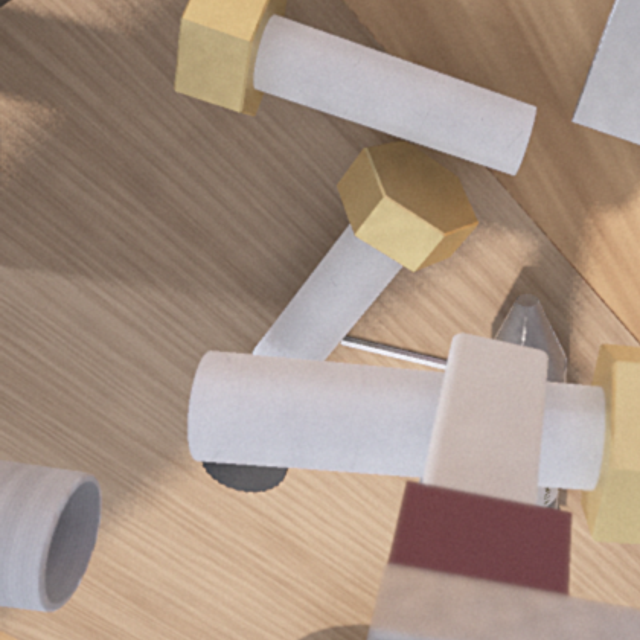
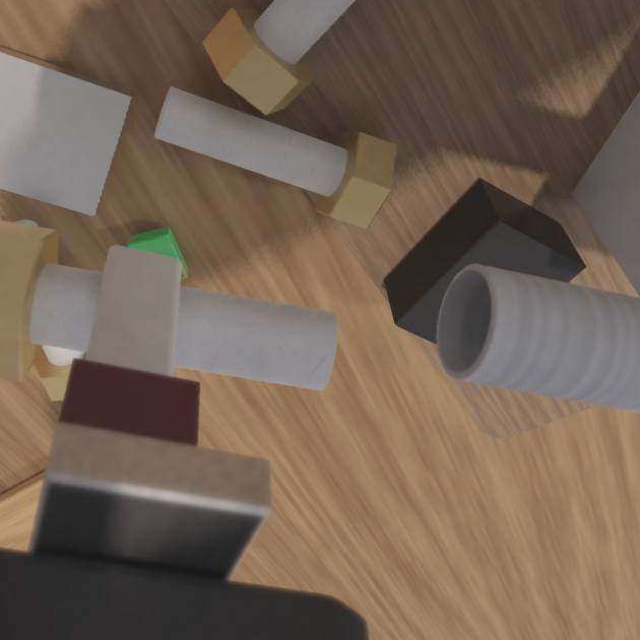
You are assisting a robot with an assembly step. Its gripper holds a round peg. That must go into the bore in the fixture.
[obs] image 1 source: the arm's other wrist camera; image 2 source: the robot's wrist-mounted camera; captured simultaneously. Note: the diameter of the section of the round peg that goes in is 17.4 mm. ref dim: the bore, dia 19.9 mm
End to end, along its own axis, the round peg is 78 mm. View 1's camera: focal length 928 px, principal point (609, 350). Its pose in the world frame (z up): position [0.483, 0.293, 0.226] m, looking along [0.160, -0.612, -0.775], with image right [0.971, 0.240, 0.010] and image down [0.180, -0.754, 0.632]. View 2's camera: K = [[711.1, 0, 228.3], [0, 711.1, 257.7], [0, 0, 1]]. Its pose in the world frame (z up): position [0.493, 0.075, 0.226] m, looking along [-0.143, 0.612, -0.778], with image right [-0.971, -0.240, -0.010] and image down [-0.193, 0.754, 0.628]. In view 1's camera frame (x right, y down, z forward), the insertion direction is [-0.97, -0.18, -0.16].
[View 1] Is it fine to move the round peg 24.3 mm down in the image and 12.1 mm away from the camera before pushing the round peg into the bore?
No. Swing the round peg's back end 5° down in the image, pivoting on its tip. Then make that move, and guide it straight in.
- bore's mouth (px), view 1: (74, 541)
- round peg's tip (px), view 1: (204, 405)
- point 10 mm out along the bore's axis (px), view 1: (138, 550)
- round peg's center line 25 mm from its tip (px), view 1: (366, 419)
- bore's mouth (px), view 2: (463, 320)
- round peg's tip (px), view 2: (326, 351)
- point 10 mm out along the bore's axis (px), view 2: (414, 311)
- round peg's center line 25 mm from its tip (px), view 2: (215, 332)
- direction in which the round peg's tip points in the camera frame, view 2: [0.98, 0.17, 0.06]
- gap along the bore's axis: 17.7 mm
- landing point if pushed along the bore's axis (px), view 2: (402, 364)
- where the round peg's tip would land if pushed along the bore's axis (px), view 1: (86, 386)
